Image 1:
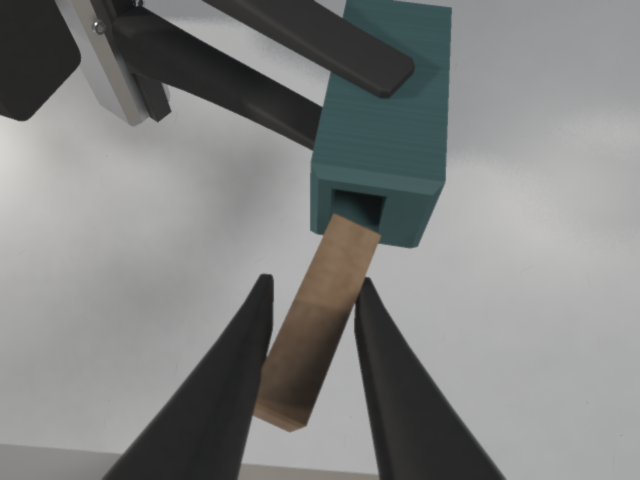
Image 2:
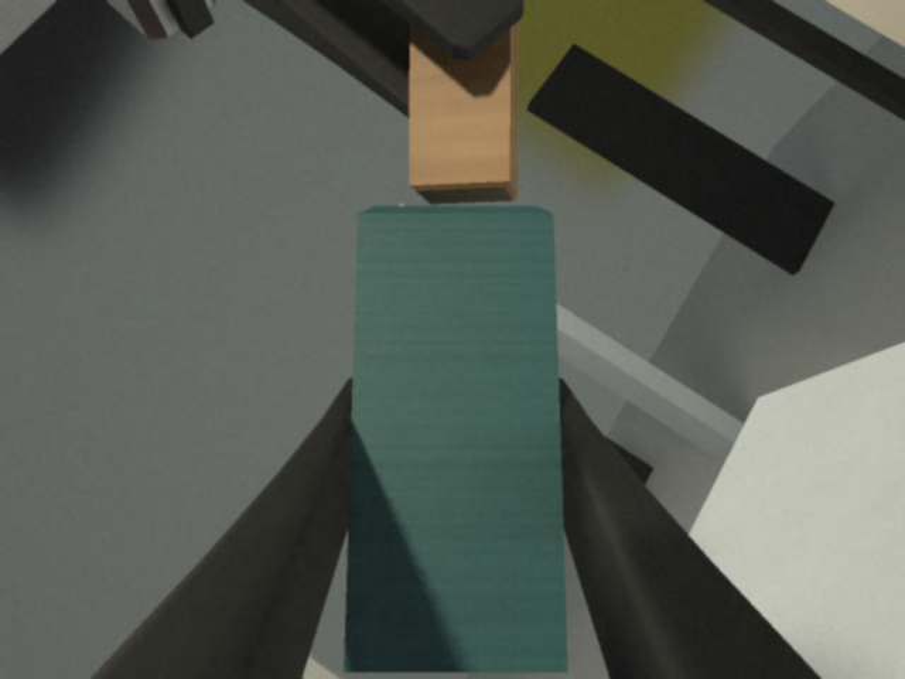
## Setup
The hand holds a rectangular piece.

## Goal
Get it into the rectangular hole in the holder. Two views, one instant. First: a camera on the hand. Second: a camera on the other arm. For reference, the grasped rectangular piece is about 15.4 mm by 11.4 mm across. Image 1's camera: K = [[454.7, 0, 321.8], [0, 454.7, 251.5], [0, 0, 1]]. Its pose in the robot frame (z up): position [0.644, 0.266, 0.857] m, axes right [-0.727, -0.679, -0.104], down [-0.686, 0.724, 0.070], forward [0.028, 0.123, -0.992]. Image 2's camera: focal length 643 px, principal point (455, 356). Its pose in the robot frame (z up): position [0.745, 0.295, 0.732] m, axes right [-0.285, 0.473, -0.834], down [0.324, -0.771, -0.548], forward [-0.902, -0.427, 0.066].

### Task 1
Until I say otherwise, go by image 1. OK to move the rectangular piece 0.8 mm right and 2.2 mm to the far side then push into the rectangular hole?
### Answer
Not yet. That move goes the wrong way. Tilt the rectangular piece's back end 13° right, pivoting on its tip. Roll it 11° counterclockwise, as seen from its back end. Shift the rectangular piece 0.8 mm right and 2.2 mm to the near side. Then slide it straight in.

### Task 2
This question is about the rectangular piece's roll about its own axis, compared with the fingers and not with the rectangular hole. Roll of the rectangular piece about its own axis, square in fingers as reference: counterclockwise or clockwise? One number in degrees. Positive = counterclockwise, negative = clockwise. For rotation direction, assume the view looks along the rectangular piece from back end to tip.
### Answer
-11
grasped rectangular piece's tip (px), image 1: (349, 237)
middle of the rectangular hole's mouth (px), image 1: (356, 213)
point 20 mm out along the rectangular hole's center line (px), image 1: (344, 290)
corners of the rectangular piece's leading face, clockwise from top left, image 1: (337, 213), (378, 233), (360, 258), (324, 241)
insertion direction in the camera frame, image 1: [0.16, -0.86, 0.48]
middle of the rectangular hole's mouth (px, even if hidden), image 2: (451, 230)
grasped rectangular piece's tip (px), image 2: (465, 196)
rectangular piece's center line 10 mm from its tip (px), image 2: (465, 132)
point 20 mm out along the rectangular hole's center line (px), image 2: (452, 115)
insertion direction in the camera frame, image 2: [0.00, 0.98, -0.19]
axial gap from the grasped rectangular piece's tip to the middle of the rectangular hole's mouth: 5.4 mm
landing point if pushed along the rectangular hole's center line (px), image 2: (465, 228)
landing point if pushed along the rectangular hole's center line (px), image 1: (352, 218)

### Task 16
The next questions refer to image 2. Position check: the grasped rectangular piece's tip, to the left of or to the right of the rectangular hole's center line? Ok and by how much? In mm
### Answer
2.2 mm right

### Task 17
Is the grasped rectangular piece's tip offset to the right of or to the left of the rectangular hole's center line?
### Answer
right
